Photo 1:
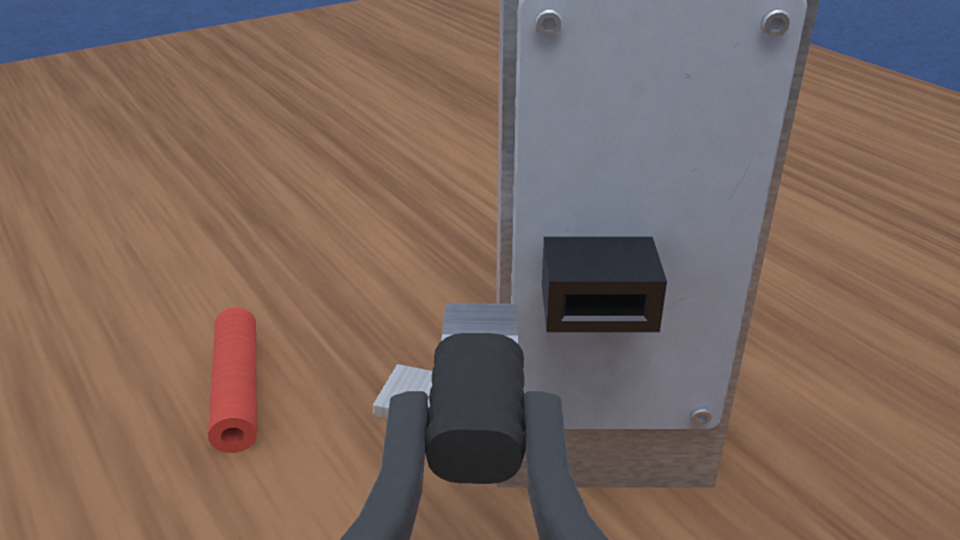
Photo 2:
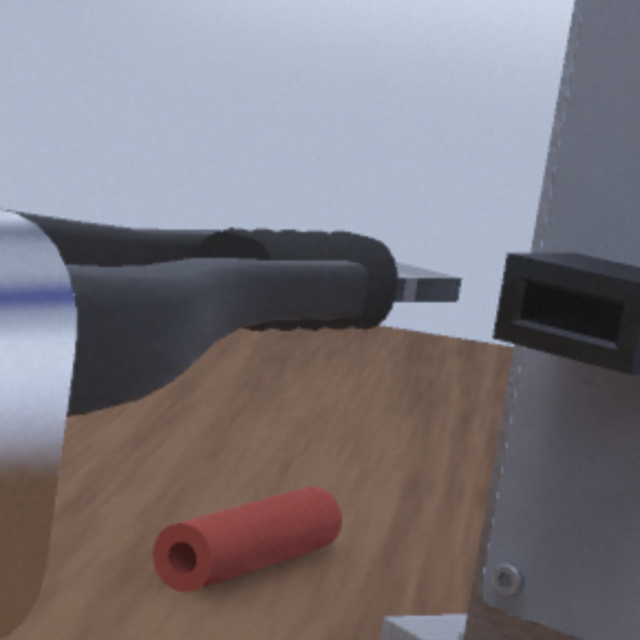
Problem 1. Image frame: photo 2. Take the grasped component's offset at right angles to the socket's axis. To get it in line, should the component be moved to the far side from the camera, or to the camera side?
To the camera side, 23.8 mm.

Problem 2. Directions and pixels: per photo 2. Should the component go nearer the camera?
Yes

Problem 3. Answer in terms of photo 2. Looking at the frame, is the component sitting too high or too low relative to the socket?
Too high

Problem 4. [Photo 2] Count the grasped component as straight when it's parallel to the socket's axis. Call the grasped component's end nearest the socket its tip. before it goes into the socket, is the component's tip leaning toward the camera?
yes
